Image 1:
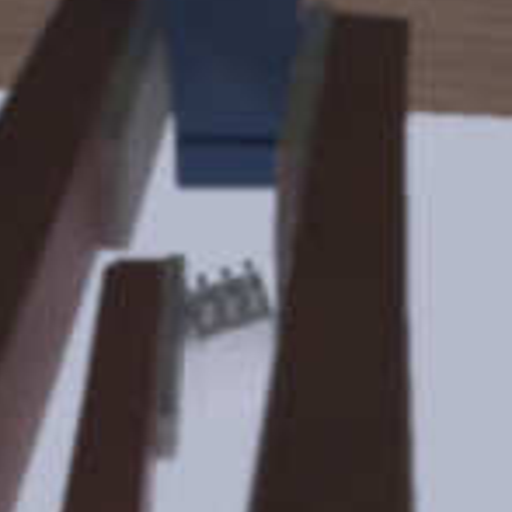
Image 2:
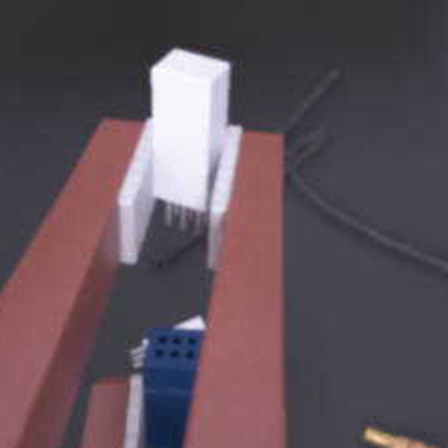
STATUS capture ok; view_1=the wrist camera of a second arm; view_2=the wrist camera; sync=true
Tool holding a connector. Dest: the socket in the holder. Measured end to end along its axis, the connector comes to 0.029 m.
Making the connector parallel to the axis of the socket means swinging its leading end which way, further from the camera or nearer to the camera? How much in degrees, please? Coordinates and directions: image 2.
further, 6°
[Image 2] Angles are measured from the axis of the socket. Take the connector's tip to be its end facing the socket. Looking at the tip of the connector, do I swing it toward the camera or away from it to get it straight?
Away
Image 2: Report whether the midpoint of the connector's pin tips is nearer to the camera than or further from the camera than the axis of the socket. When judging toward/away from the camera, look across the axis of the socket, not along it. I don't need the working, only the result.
further
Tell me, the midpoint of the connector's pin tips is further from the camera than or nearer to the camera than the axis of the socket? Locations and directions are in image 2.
further
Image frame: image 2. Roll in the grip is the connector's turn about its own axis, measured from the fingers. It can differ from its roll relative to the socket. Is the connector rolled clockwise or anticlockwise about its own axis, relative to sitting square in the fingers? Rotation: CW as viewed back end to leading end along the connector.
clockwise
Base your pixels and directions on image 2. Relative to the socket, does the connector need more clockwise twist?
No.
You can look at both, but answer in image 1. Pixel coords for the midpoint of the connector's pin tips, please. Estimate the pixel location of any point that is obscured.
(228, 280)
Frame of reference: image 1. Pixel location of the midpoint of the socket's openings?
(237, 156)
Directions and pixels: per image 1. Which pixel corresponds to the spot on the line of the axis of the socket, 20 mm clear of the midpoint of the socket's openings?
(237, 277)
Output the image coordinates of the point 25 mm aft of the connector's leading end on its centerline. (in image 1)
(230, 374)
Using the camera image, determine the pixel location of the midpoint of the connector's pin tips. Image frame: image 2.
(187, 221)
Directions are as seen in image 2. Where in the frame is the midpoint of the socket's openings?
(176, 346)
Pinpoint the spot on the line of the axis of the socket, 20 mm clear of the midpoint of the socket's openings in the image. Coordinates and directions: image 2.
(175, 272)
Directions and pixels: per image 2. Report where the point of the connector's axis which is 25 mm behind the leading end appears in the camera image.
(191, 86)
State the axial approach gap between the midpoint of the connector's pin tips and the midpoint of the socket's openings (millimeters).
27 mm
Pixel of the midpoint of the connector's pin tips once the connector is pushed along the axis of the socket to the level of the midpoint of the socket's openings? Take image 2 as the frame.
(187, 326)
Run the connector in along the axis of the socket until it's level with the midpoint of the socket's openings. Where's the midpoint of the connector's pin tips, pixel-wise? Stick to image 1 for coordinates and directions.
(226, 120)
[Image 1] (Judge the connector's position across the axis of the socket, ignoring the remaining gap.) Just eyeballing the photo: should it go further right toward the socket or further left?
It should go further right.
